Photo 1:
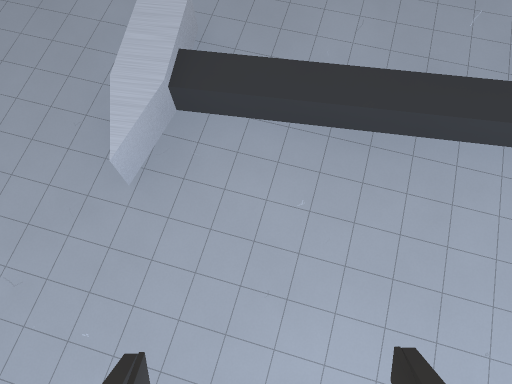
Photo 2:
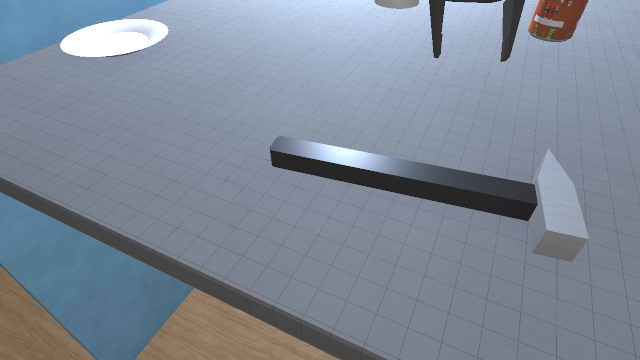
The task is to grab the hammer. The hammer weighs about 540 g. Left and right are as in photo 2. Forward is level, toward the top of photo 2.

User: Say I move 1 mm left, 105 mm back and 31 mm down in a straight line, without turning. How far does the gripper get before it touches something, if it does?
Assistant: All the way
